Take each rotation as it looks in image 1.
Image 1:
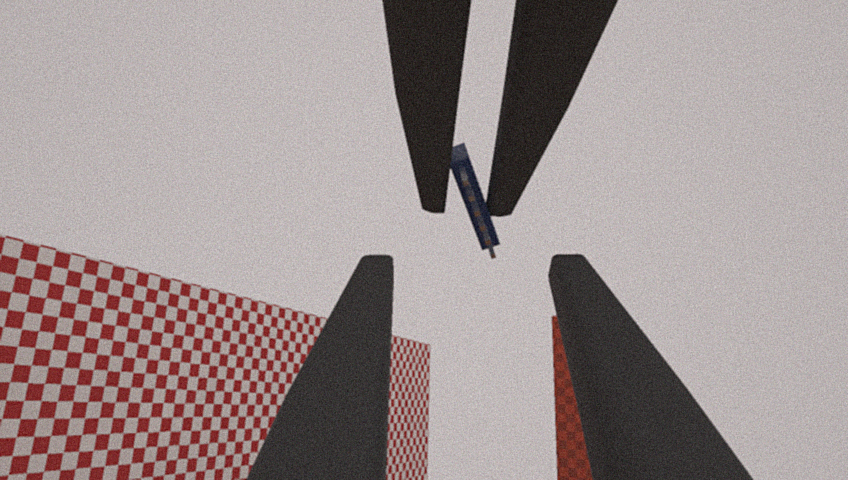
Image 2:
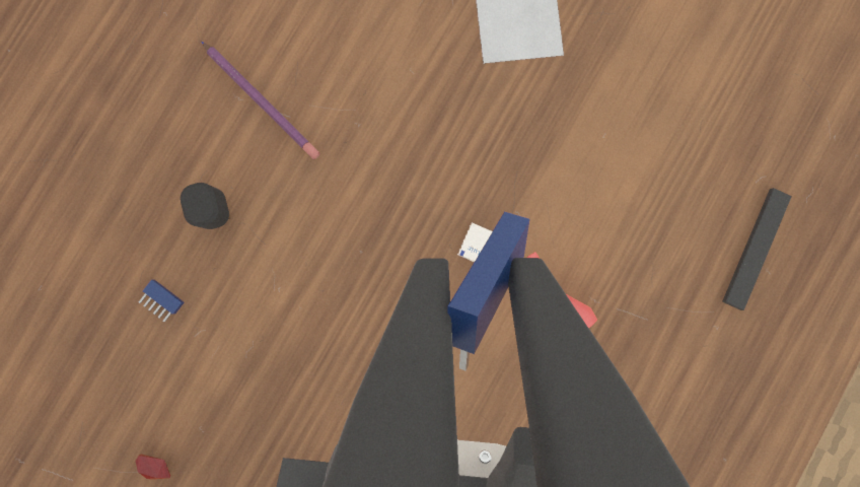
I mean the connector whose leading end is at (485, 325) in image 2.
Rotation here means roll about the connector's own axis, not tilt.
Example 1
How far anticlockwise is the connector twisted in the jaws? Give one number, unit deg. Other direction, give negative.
26
